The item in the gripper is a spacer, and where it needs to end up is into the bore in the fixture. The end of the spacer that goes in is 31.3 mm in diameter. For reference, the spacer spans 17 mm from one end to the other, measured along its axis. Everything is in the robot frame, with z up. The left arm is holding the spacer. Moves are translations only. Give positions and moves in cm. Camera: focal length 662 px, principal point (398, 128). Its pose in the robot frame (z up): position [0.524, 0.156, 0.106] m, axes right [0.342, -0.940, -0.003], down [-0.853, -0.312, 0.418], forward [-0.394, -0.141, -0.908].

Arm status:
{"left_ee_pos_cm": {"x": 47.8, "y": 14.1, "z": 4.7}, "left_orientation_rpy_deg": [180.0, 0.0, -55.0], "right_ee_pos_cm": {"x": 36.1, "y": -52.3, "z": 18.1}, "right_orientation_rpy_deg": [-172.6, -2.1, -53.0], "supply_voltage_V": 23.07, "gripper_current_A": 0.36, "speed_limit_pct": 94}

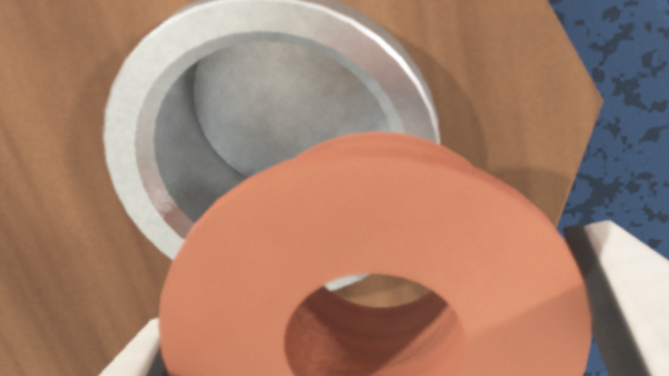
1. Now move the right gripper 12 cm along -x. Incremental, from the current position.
{"x": -12.0, "y": 0.0, "z": 0.0}

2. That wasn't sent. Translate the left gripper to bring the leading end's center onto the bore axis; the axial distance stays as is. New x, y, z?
{"x": 48.0, "y": 15.7, "z": 4.7}
